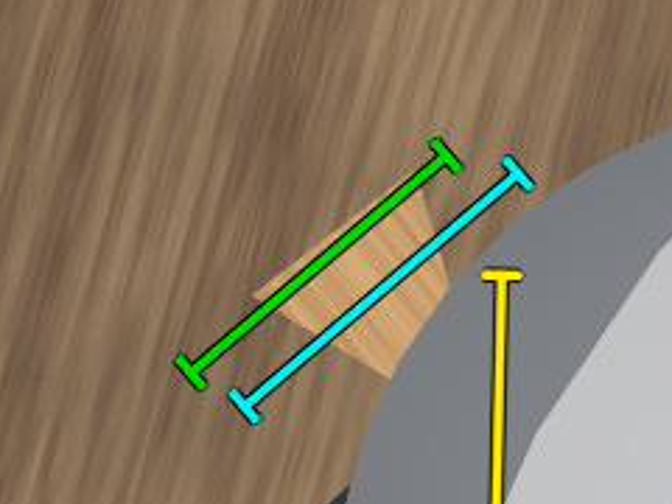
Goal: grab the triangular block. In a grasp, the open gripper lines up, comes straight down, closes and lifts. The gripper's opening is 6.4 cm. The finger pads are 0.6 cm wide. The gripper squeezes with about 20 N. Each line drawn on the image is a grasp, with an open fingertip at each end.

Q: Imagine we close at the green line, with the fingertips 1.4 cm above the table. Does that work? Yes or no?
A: Yes
